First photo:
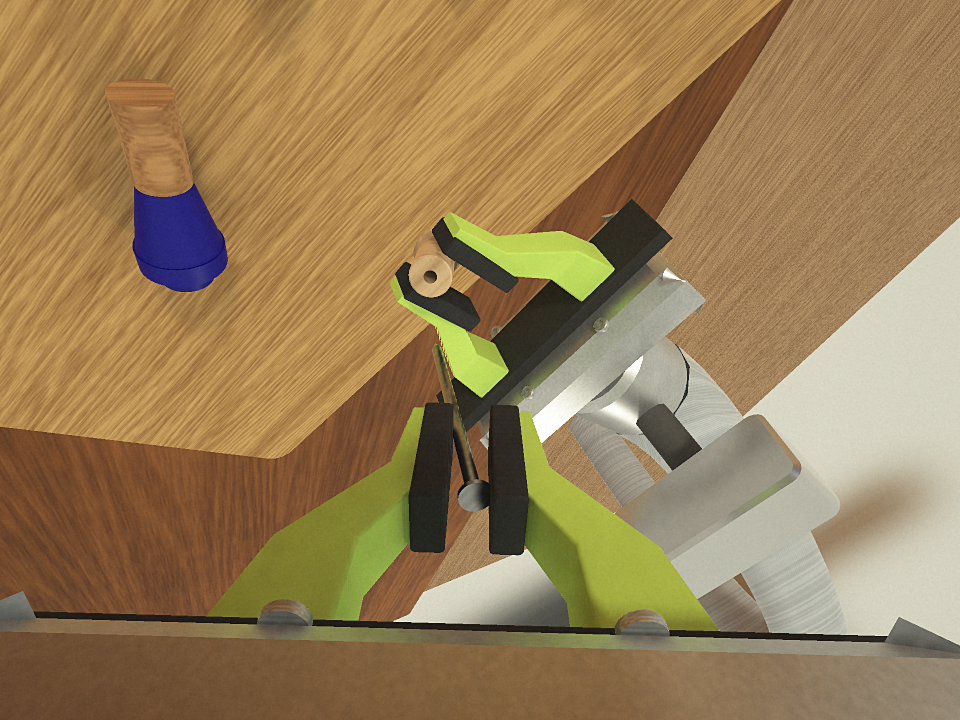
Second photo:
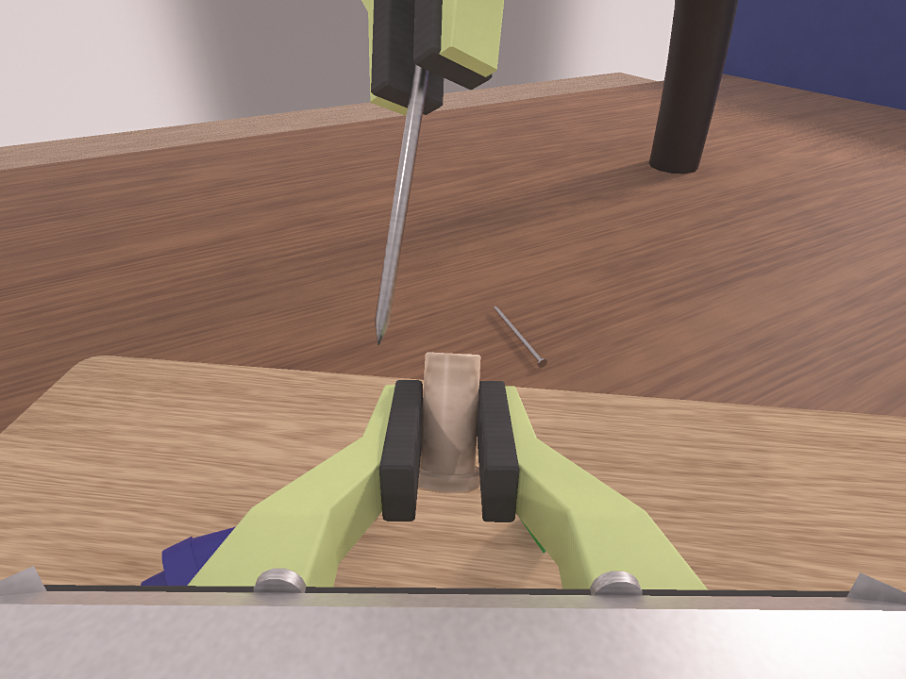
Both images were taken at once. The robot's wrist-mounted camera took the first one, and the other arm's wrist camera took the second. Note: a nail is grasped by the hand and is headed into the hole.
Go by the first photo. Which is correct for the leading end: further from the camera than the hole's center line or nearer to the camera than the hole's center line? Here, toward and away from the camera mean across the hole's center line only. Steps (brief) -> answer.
The first photo: leading end at (435, 344), hole at (430, 276)
The second photo: leading end at (378, 344), hole at (453, 353)
Let g be the gap along the axis, d the offset away from the first photo's camera, and s the offset to the right in the first photo
s ≈ 5.7 mm
In the first photo it looks 17.3 mm out along the axis: 0.3 g + 0.95 d - 0.06 s = 17.3
In the second photo it looks 0.9 mm out along the axis: 1.0 g = 0.9
Solving: g = 0.9 mm, d = 18.3 mm
Answer: further

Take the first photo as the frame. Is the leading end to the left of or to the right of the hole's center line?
right

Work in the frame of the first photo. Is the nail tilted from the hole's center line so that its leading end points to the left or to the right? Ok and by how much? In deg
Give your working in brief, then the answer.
Leading end at (435, 344)
50 mm back along its center line: (461, 444)
If it were straight, that would be at (415, 446)
The difference has a component of 44.9 px to the right
At about 5.1 px/mm, that's 44.9 / 5.1 = 8.8 mm
Its tail end leans asin(8.8 / 50) = 10° that way, so its leading end points to the left
Answer: left, 10 degrees

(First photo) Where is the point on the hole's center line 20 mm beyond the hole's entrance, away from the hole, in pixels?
(422, 301)

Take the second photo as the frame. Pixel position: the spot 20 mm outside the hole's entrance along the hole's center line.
(457, 258)

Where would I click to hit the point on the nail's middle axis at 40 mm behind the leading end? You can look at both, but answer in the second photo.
(413, 121)

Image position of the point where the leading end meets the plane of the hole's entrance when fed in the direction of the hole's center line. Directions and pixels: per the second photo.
(378, 349)

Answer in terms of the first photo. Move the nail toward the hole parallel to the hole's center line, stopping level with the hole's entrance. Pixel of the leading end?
(435, 342)
